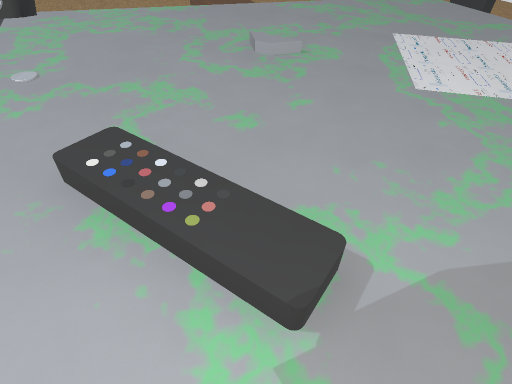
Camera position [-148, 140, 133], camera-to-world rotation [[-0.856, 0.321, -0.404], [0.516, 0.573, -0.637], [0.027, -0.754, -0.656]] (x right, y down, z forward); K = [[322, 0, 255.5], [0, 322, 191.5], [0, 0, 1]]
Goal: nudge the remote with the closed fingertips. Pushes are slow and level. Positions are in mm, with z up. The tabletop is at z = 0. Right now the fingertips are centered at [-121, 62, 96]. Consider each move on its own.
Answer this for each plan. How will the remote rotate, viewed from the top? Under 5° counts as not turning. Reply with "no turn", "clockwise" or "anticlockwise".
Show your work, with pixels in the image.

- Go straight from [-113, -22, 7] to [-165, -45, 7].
Center of mass: [182, 204]
Path: [35, 218] to [125, 166]
Looking along the push, its line passes 56 mm left of the center of mass.
Pushing on the left turns it clockwise.
Answer: clockwise

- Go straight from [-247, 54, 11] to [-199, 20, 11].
Center of mass: [182, 204]
Path: [324, 212] to [216, 205]
Looking along the push, its line passes 1 mm left of the center of mass.
The fingertip meets that side 59° from head-on, so it slides along it, and the force ends up left of the center of mass.
That turns it clockwise.
Answer: clockwise

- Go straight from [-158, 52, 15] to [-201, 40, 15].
Center of mass: [182, 204]
Path: [162, 276] to [238, 222]
Looking along the push, its line passes 36 mm right of the center of mass.
Pushing on the right turns it counterclockwise.
Answer: anticlockwise

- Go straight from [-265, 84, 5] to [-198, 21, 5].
Center of mass: [182, 204]
Path: [385, 243] to [217, 214]
Looking along the push, its line passes 1 mm right of the center of mass.
The fingertip meets that side 67° from head-on, so it slides along it, and the force ends up left of the center of mass.
That turns it clockwise.
Answer: clockwise

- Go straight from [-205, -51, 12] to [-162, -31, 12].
Center of mass: [182, 204]
Path: [180, 140] to [123, 174]
Looking along the push, its line passes 45 mm right of the center of mass.
Pushing on the right turns it counterclockwise.
Answer: anticlockwise
